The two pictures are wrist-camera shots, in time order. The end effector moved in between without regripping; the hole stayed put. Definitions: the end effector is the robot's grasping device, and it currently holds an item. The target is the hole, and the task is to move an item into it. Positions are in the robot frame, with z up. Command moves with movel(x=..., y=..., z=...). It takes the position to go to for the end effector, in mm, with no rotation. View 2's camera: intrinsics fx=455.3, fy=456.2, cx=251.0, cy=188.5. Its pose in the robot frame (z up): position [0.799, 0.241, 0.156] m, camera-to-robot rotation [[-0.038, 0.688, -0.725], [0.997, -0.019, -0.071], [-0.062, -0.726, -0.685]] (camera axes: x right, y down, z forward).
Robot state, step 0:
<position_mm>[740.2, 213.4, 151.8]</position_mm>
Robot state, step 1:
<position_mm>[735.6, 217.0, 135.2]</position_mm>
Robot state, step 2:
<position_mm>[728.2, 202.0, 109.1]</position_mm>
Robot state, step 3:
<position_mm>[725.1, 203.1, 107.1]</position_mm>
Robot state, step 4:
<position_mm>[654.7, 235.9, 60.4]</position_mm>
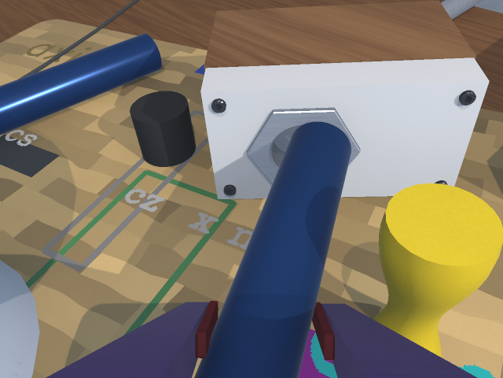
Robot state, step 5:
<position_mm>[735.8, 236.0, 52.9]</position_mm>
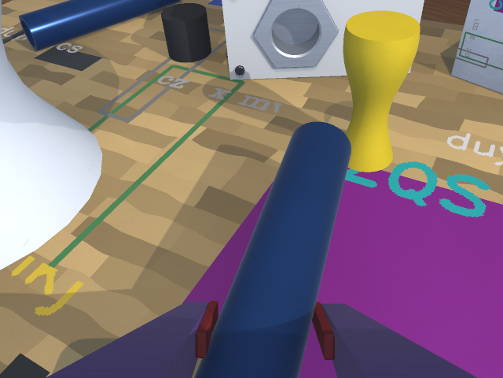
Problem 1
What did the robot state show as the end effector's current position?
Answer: [735.8, 236.0, 52.9]

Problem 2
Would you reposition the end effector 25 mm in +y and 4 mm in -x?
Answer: movel(x=731.8, y=261.0, z=52.9)

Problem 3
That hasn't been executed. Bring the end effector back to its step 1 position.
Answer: movel(x=735.6, y=217.0, z=135.2)
